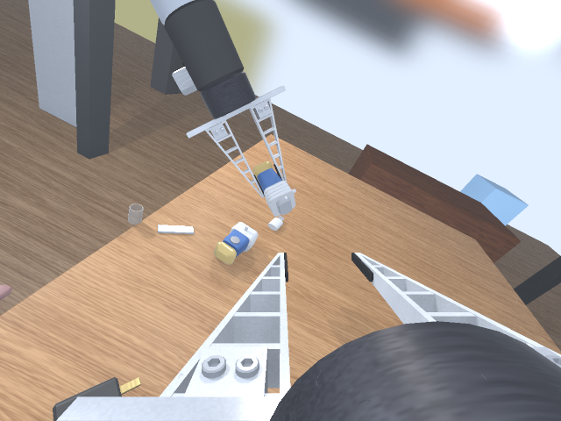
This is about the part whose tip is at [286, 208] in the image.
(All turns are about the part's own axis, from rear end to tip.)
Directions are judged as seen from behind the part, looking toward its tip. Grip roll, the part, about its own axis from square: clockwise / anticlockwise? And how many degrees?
3 degrees anticlockwise

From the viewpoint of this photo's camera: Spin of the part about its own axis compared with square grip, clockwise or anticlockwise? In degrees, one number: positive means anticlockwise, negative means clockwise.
-3

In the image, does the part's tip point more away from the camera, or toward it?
Toward

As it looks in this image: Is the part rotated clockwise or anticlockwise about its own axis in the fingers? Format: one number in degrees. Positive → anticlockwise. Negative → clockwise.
-3
